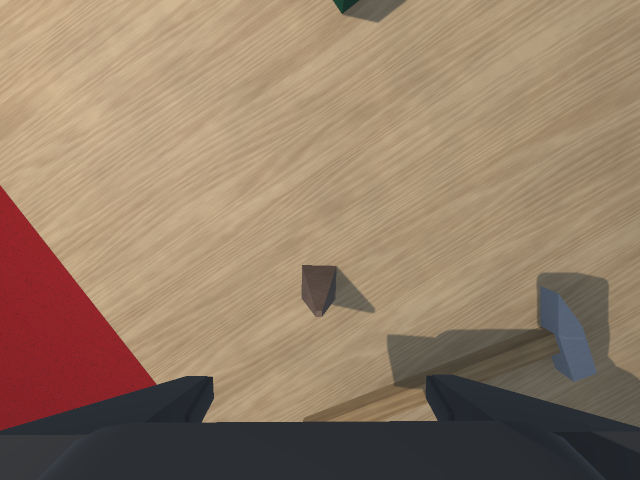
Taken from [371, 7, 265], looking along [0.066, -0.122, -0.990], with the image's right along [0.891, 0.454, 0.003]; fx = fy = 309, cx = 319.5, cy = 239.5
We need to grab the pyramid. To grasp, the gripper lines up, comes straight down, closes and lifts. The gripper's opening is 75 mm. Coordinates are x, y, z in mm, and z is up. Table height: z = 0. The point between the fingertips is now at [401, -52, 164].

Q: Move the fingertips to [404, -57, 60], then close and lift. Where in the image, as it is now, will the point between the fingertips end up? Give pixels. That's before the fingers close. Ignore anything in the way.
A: [319, 302]

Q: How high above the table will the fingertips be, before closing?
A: 60 mm

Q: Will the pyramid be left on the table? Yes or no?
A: No

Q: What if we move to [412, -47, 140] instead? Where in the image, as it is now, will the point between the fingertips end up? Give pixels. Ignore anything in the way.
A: [346, 353]

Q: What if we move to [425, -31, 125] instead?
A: [383, 320]

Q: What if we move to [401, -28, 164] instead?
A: [350, 330]

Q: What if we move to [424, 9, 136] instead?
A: [433, 249]

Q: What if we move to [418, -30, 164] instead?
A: [392, 355]

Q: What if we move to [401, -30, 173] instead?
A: [351, 347]

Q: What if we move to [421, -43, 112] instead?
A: [361, 326]

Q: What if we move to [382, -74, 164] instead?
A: [244, 412]
